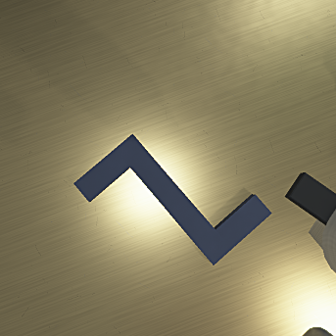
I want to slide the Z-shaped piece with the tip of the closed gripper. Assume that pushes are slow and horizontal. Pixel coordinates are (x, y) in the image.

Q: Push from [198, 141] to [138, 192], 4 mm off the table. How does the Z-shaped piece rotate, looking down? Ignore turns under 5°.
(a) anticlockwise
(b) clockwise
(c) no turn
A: a
